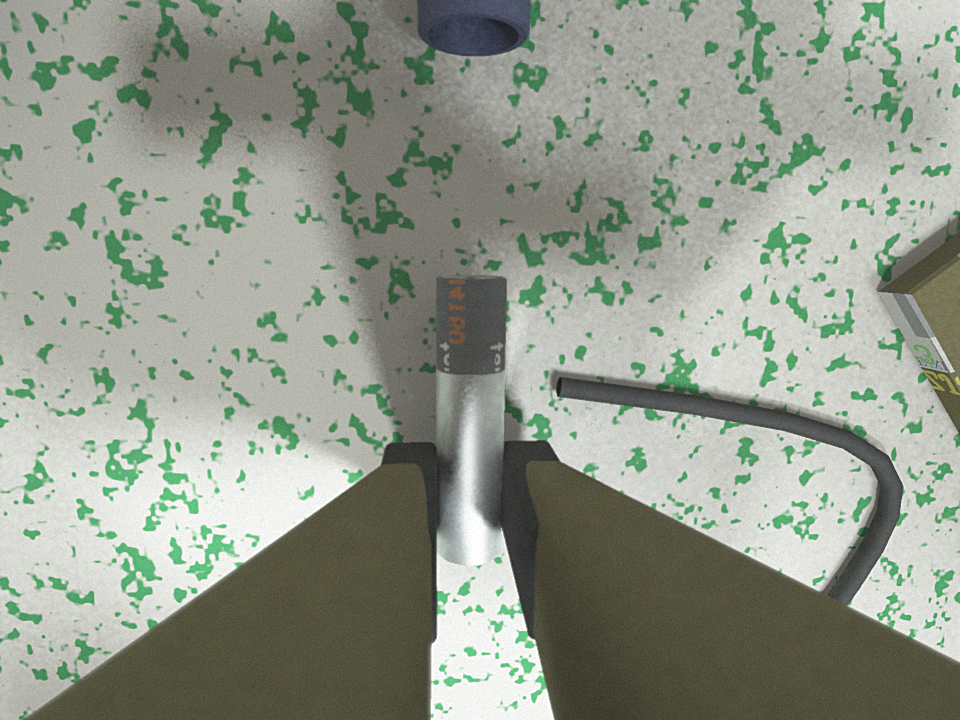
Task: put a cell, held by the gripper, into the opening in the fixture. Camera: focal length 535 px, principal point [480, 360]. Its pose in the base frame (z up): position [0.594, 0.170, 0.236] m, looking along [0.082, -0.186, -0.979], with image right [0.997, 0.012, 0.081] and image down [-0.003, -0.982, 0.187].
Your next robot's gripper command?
It's lined up and straight, so slide it straight in.

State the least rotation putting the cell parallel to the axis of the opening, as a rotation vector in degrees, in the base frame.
[0, 0, 0]

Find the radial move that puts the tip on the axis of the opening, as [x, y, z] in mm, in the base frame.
[0.0, 0.0, -0.1]

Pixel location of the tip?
[471, 275]

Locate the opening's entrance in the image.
[473, 37]

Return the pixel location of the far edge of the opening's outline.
[473, 54]

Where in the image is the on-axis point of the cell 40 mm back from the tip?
[469, 526]

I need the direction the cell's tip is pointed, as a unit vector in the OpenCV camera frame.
[0.01, -0.98, -0.19]

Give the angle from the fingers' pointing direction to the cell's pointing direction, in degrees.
90.0°

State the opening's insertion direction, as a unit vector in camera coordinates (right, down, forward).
[0.01, -0.98, -0.19]

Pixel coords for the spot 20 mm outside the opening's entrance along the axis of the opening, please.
[472, 189]

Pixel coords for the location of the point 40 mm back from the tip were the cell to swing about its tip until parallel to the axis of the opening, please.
[469, 526]

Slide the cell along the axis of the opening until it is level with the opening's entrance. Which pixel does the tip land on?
[473, 36]
